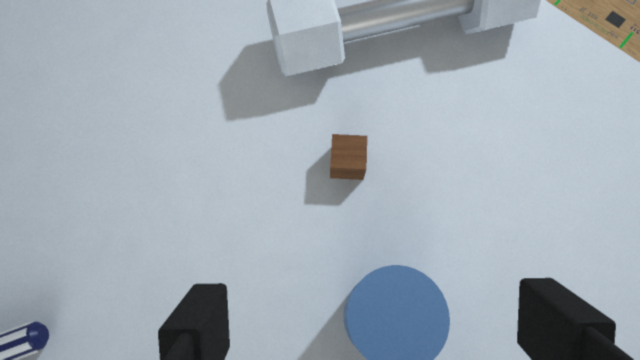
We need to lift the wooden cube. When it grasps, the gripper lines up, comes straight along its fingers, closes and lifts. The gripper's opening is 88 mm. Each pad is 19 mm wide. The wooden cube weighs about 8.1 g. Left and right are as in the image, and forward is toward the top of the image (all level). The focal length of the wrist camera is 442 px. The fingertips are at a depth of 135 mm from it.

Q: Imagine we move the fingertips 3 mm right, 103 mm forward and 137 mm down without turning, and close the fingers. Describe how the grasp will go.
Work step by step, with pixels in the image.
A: Open fingertips: (285, 155) and (416, 152)
Their height above the table: 20 mm
Way in: clear.
The fingers overlap it by 8 mm from their tips.
Width at the pads: 24 mm
Once gripped, the pads press on it head-on.
Weight: about 8.1 g
Center of mass: (348, 157)
The pads can hold that.
Answer: It's held firmly, and lifts cleanly.
